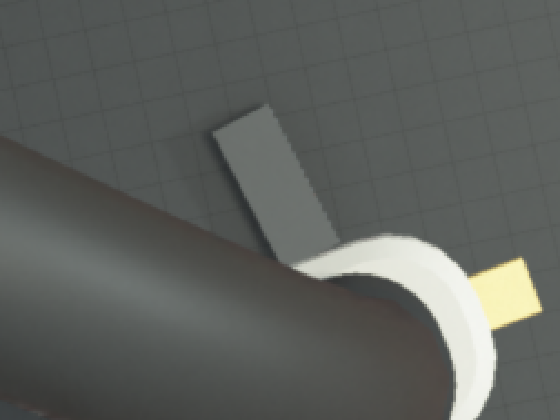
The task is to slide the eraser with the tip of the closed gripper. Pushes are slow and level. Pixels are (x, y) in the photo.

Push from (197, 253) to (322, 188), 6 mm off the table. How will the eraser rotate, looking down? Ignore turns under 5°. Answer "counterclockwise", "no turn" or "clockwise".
counterclockwise
